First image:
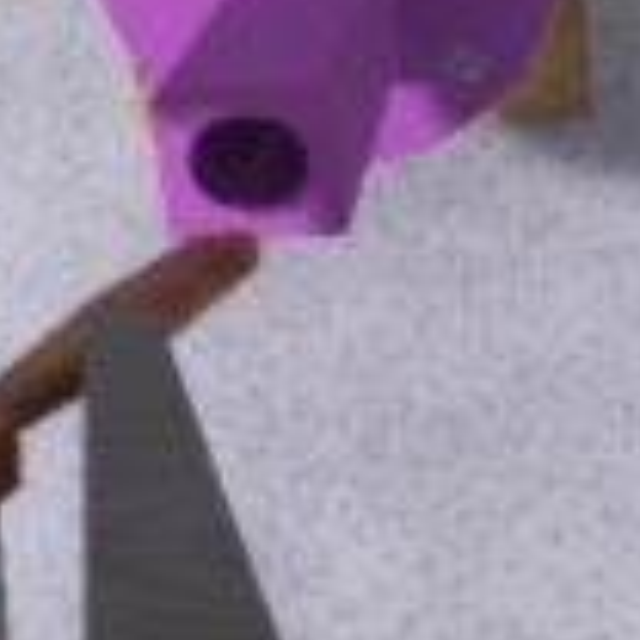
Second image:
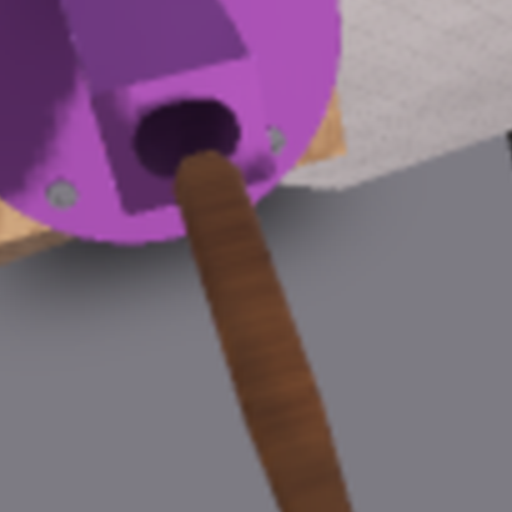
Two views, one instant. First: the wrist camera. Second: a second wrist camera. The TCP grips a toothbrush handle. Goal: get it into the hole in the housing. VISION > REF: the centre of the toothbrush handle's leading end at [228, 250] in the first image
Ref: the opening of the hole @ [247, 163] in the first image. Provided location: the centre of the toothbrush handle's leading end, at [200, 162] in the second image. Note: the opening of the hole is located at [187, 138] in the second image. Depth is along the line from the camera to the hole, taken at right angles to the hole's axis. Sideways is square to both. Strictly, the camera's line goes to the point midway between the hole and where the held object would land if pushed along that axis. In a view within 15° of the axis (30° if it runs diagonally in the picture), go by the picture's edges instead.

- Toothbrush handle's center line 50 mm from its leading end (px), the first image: [105, 337]
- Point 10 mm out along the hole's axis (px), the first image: [232, 193]
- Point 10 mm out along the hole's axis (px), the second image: [200, 169]
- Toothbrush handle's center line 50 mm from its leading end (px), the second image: [298, 455]
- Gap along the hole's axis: 16 mm
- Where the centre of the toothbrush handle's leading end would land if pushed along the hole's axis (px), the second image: [179, 111]
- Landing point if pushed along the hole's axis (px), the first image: [254, 196]
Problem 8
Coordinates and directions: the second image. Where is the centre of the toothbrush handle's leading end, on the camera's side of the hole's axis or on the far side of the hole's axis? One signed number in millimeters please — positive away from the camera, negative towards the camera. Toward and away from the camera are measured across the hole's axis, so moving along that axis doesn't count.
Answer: -4
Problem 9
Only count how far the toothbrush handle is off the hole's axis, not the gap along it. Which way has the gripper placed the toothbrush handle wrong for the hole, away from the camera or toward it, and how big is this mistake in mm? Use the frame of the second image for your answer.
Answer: Toward the camera, 4 mm.
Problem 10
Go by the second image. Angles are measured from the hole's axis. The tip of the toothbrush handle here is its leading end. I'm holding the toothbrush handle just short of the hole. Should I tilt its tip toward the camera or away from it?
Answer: Away from the camera.
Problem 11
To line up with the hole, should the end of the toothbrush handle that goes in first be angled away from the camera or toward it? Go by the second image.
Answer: away
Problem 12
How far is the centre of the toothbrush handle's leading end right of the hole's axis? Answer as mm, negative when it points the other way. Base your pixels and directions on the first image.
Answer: 2
